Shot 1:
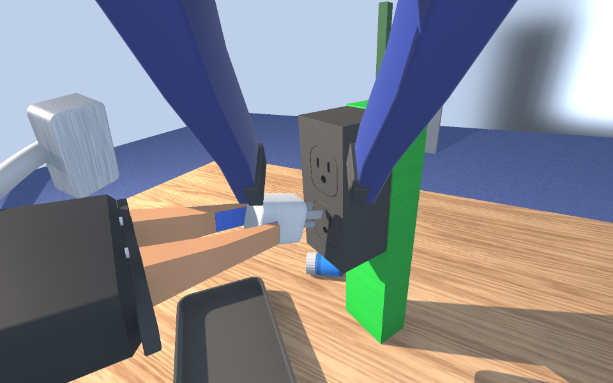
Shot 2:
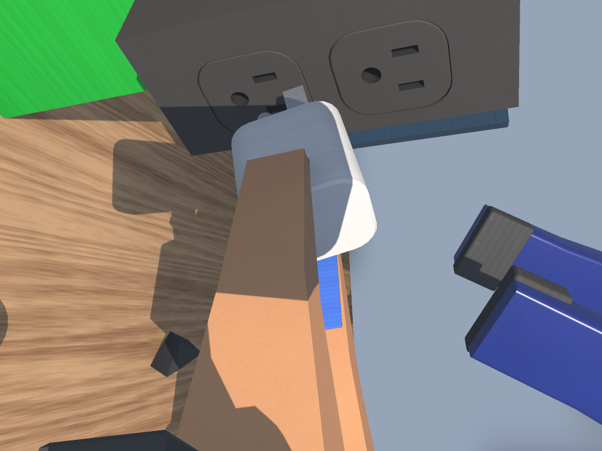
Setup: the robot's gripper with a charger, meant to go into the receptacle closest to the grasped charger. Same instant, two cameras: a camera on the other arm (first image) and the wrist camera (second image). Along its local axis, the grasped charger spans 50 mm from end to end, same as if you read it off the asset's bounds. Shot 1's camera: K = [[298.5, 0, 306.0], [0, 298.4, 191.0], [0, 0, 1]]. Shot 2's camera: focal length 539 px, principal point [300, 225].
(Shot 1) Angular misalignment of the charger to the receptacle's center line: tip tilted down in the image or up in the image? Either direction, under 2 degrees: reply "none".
down
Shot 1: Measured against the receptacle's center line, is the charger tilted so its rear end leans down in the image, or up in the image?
up
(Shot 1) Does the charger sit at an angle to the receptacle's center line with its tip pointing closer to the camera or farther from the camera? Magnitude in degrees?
8 degrees farther
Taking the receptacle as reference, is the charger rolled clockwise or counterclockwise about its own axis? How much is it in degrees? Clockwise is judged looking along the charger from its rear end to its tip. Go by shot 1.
2 degrees clockwise
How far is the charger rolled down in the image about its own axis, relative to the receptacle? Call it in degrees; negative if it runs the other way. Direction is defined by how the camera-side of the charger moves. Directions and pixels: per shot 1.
2
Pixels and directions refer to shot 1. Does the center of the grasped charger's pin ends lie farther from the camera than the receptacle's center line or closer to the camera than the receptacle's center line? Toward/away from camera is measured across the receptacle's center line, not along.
closer
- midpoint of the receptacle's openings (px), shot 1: [325, 223]
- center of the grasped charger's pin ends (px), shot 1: [315, 216]
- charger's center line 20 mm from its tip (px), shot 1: [292, 217]
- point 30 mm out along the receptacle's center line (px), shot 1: [291, 237]
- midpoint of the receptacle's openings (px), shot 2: [256, 96]
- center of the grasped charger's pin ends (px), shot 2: [283, 111]
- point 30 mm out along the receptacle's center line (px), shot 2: [241, 165]
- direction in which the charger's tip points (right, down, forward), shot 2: [-0.16, -0.72, 0.67]
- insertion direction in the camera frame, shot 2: [0.10, -0.81, 0.58]
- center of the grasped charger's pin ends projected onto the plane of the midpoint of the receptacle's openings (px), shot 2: [286, 92]
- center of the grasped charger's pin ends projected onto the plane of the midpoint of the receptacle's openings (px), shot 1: [325, 212]
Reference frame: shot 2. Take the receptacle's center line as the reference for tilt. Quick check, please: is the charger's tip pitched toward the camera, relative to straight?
No
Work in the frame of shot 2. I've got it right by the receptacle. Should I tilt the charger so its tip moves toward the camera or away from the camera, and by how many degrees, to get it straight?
Tip toward the camera, 11°
